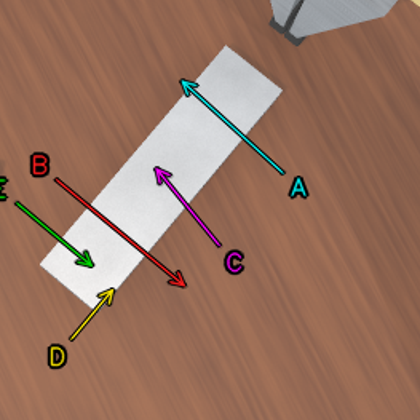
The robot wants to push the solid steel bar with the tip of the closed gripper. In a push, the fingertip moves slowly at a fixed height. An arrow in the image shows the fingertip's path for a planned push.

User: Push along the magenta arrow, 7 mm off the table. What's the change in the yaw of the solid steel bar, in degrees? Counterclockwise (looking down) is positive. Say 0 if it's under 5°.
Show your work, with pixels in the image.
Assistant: The push goes from (219, 245) to (156, 169).
In the image, it goes mostly up.
The center of mass is at (162, 178).
The push's line passes through the center of mass.
Pushing up, through the center of mass, slides it with almost no turn.
Answer: 0
